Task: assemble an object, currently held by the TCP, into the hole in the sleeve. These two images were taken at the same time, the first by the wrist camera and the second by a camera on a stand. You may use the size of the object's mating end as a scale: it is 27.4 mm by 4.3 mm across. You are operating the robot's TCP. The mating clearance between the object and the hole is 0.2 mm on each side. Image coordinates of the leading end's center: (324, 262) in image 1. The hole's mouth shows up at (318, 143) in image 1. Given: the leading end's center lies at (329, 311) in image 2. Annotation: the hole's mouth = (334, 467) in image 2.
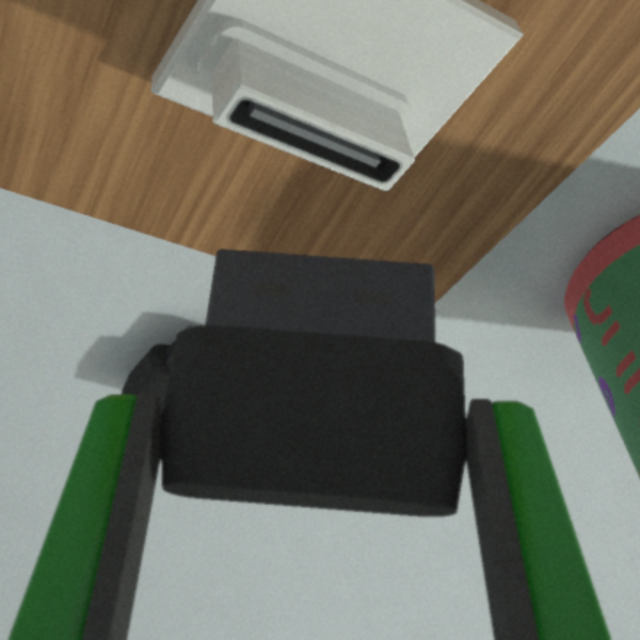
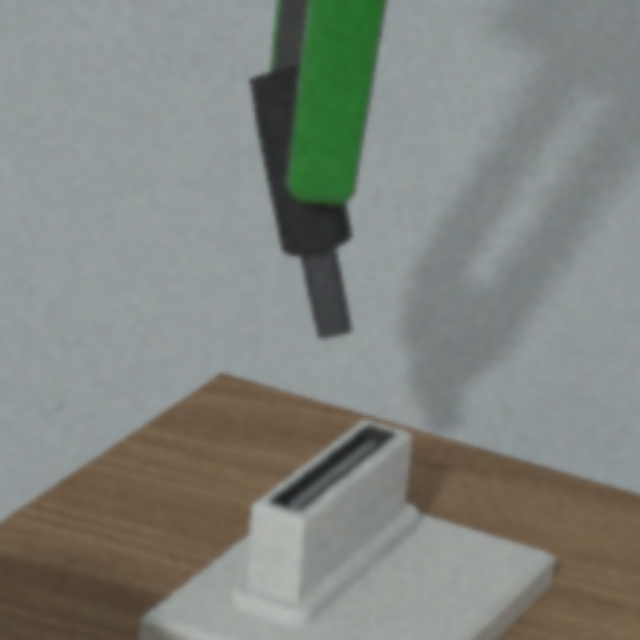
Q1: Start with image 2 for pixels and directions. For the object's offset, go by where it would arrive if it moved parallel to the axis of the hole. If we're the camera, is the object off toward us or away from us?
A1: away from us
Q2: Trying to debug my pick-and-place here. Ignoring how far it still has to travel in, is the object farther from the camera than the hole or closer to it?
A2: Farther
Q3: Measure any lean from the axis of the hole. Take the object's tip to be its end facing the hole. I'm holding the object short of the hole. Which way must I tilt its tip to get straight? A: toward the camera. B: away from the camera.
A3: B
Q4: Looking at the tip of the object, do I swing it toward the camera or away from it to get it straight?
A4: Away
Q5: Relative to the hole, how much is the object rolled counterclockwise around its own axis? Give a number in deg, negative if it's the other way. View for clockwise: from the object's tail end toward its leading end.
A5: 32
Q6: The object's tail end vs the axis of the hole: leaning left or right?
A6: left
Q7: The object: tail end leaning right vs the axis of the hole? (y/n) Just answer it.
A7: no
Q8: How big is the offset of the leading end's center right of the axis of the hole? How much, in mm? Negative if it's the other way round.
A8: -2.5
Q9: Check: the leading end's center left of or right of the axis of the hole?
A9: left
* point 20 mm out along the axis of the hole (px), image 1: (337, 246)
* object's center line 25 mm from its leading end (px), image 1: (310, 473)
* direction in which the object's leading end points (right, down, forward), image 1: [0.07, -0.81, 0.58]
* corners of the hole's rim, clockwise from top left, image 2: (267, 502), (368, 424), (398, 433), (299, 512)
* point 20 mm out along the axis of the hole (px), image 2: (348, 321)
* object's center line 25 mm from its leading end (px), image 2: (288, 108)
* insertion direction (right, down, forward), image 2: [-0.05, 0.81, 0.58]
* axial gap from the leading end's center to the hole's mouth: 20.5 mm
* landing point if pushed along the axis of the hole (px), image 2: (316, 460)
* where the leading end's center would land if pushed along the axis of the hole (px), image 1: (306, 155)
